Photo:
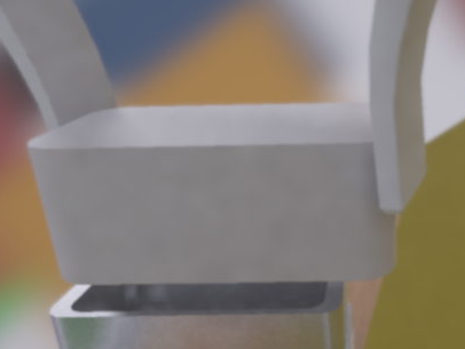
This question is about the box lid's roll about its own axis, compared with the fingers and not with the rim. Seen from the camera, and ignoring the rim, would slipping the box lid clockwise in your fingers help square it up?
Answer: Yes

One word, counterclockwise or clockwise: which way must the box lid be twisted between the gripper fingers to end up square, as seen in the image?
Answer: clockwise

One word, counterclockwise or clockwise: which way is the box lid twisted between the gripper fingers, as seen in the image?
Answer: counterclockwise

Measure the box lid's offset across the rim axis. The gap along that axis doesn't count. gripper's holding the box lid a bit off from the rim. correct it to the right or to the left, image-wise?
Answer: to the left

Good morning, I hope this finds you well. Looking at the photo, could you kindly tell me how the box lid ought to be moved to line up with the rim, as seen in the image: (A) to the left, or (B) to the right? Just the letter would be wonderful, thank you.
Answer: A

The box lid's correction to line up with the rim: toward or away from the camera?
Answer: Away

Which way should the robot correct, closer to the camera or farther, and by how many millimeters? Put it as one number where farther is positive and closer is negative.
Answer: +2.3 mm

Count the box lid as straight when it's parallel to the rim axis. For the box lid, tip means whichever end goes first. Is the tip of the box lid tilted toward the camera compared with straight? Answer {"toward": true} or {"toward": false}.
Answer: {"toward": false}

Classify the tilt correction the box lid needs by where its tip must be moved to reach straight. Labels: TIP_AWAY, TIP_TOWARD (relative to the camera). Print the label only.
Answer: TIP_TOWARD
